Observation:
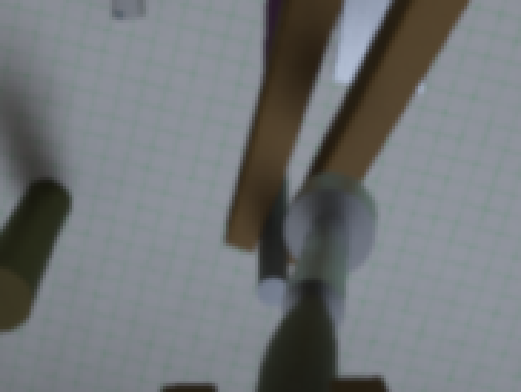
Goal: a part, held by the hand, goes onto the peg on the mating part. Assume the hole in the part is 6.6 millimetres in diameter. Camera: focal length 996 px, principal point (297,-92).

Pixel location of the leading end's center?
(333,213)
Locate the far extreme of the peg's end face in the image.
(273,306)
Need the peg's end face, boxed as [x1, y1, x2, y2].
[256, 278, 289, 306]
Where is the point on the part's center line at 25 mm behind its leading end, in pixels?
(319,276)
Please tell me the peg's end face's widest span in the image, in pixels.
33
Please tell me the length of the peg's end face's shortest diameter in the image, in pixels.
28
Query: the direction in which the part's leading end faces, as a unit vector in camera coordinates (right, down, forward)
[0.12, -0.08, 0.99]
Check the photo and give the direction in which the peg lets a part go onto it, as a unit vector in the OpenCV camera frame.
[-0.02, -0.27, 0.96]
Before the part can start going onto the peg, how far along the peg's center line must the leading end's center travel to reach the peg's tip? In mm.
2 mm
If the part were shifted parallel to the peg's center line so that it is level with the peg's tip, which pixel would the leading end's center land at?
(333,206)
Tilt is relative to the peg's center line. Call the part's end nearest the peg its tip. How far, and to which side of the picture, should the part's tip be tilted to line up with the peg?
7.5° to the left
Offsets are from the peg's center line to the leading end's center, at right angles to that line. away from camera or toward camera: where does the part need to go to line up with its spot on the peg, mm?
away from camera, 18 mm
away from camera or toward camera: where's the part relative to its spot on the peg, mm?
toward camera, 18 mm
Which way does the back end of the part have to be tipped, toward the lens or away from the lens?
Away from the lens
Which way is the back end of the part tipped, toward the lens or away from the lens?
Toward the lens
